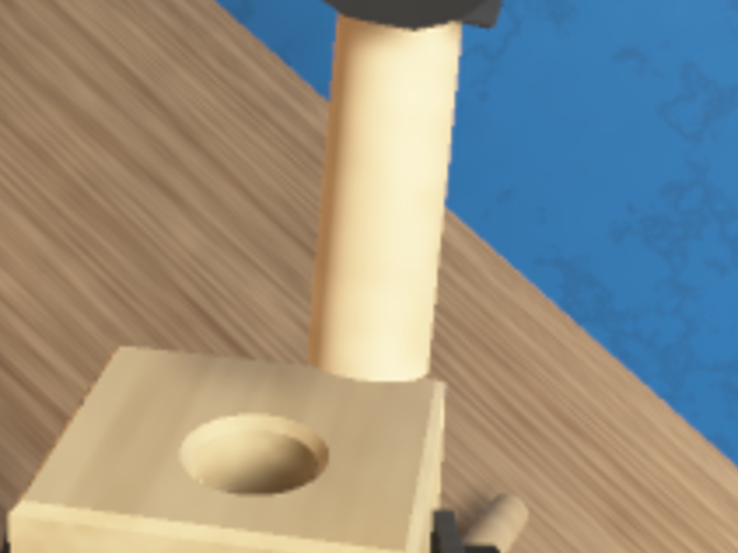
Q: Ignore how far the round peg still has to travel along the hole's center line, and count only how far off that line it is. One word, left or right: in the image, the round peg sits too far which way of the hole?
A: right

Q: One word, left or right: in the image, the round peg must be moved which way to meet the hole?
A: left

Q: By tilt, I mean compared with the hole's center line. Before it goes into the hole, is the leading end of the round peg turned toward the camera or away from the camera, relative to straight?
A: toward

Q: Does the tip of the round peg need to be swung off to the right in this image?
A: Yes.

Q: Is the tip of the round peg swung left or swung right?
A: It's swung left.

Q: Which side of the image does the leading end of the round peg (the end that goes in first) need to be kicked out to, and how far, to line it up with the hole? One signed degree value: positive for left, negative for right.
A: -3.9°
